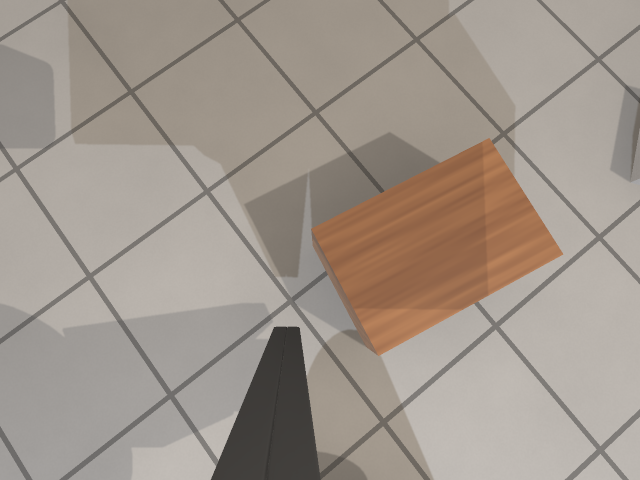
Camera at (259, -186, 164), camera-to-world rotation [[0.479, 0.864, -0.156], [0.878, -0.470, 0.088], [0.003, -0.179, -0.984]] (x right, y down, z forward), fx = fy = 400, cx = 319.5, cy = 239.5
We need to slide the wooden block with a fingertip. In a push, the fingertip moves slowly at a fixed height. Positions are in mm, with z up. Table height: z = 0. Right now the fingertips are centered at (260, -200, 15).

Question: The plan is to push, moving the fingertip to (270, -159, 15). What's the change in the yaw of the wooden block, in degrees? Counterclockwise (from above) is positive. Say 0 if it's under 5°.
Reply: 15

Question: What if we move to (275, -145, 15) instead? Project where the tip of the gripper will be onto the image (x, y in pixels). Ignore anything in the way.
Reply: (436, 296)

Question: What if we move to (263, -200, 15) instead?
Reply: (291, 340)
